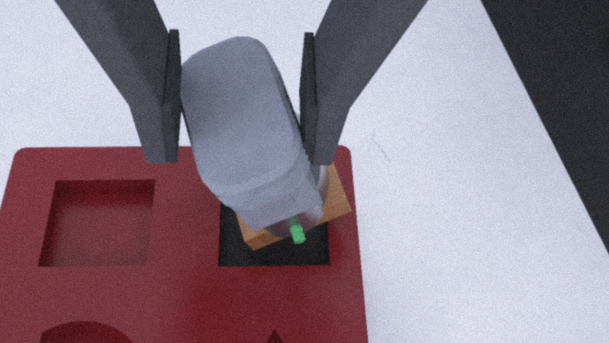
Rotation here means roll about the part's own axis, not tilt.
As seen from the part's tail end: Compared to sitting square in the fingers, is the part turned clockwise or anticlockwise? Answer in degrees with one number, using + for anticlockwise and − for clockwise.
17
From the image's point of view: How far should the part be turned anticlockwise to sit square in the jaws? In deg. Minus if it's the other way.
-17
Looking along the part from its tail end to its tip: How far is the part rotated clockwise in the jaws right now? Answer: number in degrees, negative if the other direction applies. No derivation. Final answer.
-17
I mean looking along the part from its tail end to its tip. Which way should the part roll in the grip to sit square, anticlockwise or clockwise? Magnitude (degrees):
Clockwise, 17°
